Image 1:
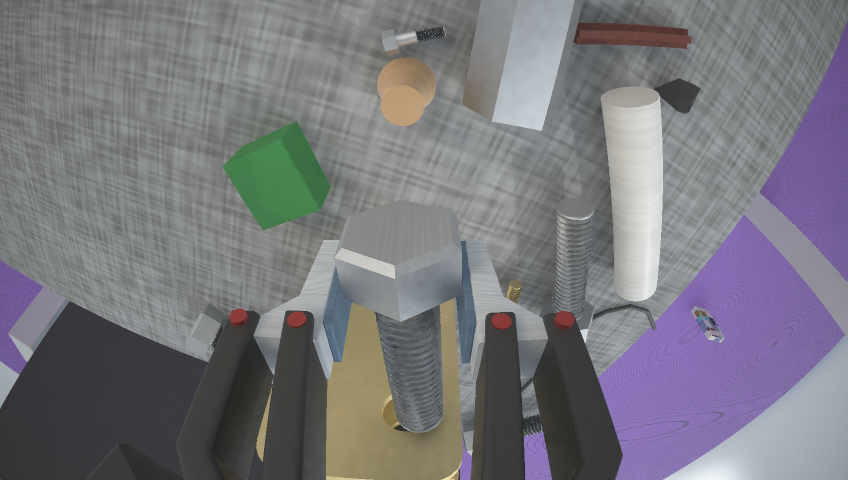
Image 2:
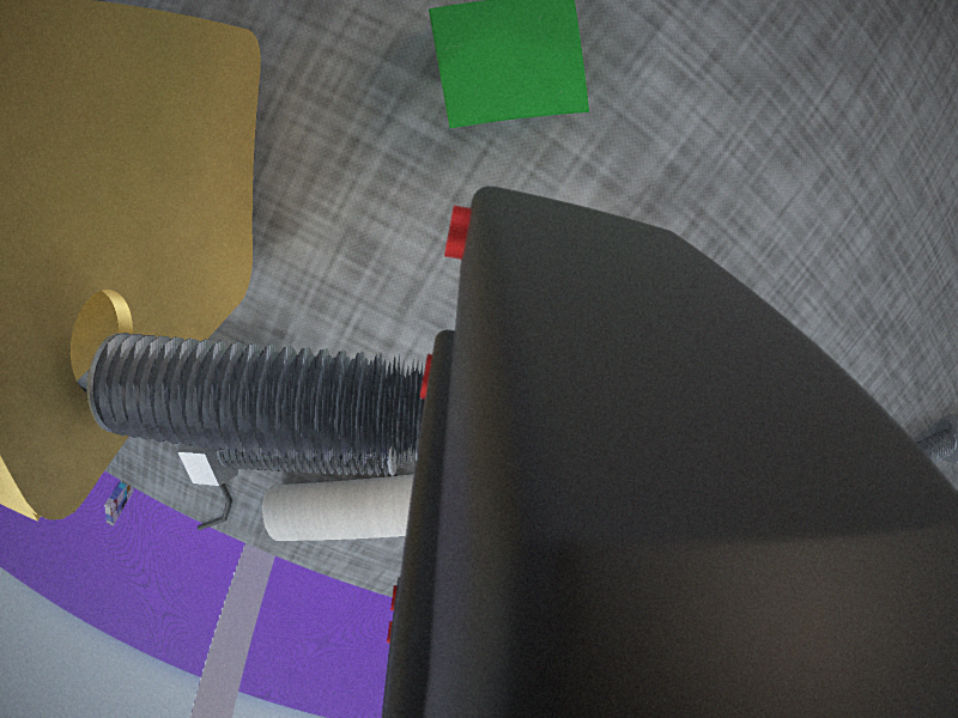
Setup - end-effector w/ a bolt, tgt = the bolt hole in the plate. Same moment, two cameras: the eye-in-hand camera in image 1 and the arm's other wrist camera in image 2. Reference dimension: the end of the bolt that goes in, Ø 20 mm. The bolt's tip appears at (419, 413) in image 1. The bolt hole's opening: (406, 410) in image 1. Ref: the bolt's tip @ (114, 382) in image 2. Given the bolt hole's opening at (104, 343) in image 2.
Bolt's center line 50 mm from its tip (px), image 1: (410, 335)
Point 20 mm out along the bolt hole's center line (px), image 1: (403, 386)
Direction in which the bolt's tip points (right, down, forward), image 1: [0.06, 0.84, 0.54]
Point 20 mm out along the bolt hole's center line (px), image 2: (183, 356)
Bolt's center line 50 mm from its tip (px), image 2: (356, 408)
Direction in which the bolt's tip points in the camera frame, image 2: [-0.99, -0.08, -0.13]
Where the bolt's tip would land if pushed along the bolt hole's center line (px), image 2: (100, 379)
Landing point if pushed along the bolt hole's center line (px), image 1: (420, 417)
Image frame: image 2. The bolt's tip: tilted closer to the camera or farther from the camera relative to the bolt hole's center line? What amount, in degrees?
Closer, 1°
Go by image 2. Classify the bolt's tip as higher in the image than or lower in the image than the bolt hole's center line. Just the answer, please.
Lower
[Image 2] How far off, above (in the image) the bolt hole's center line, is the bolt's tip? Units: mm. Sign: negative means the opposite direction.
-7.1
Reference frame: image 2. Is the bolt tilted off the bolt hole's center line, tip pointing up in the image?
No
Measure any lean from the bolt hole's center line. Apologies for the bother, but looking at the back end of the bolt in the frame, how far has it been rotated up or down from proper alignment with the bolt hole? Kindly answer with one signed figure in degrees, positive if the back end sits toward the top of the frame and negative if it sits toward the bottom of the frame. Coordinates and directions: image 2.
+3°
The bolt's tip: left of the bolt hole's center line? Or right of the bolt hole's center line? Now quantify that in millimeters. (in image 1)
Right, 5.6 mm
